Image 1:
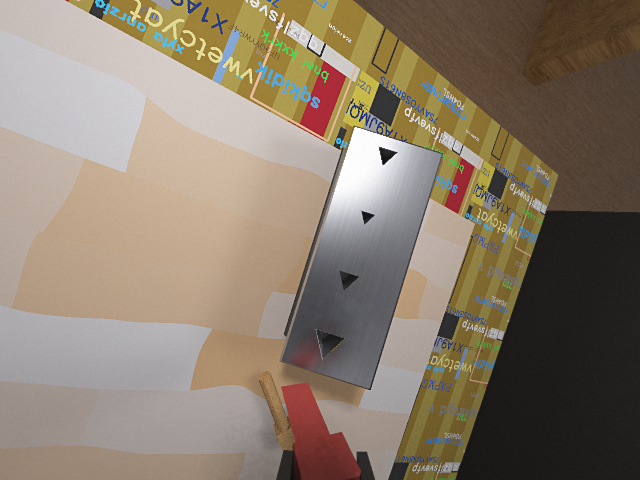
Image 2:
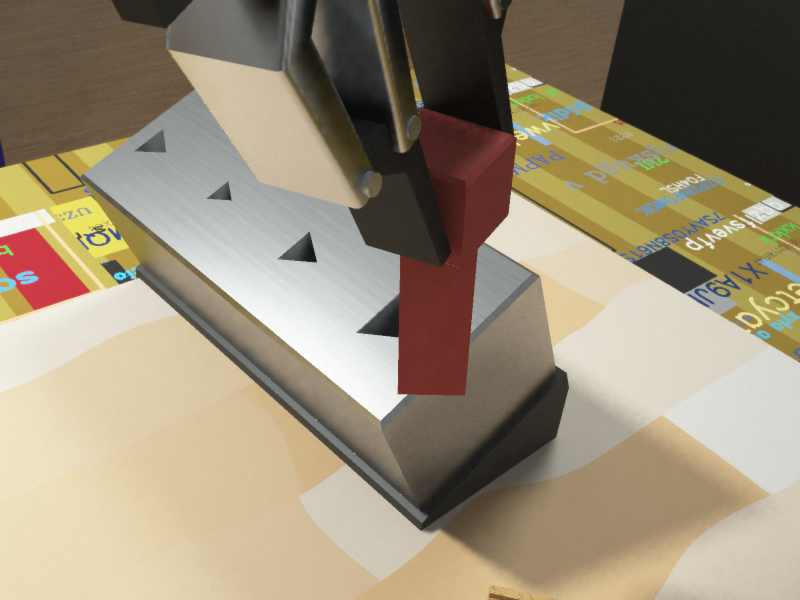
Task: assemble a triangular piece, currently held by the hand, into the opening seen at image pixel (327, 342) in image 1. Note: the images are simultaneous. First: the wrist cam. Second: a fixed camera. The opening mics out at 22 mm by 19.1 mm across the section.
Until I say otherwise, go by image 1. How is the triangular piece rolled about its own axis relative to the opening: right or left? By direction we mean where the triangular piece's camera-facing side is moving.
left
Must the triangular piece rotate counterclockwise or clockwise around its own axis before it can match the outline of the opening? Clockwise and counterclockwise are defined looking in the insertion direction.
clockwise
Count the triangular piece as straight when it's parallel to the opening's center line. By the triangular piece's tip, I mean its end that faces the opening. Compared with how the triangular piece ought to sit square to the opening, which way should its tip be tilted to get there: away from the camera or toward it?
Away from the camera
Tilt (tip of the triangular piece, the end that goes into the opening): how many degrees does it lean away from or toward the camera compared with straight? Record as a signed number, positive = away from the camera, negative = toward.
-5°
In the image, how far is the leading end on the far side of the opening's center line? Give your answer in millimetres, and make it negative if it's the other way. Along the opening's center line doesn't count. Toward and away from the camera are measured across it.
29.5
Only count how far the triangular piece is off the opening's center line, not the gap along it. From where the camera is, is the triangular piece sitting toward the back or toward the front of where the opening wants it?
back
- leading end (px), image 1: (294, 391)
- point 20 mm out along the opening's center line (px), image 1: (328, 353)
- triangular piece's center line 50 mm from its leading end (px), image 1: (315, 454)
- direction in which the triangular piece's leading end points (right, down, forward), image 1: [-0.30, -0.08, 0.95]
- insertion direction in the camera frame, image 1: [0.00, 0.02, 1.00]
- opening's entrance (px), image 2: (395, 319)
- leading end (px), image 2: (431, 381)
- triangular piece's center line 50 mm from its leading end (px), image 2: (438, 236)
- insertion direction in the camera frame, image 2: [0.22, 0.59, 0.77]
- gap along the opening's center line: 14.1 mm
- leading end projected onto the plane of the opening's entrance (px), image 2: (440, 406)
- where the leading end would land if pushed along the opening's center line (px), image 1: (296, 381)
